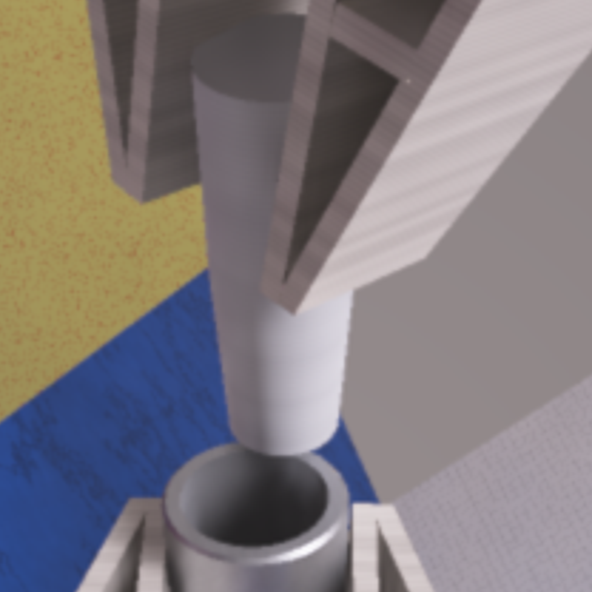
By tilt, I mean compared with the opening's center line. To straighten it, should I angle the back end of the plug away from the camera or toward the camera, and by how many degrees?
Away from the camera, 2 degrees
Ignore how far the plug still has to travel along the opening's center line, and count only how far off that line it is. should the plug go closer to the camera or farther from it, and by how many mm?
closer to the camera, 10.9 mm
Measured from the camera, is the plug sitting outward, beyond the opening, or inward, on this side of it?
Outward
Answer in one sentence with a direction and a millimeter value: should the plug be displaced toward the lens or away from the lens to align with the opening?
It should be displaced 10.9 mm toward the lens.
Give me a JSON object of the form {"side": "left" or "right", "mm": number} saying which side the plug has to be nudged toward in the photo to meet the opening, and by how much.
{"side": "left", "mm": 2.9}
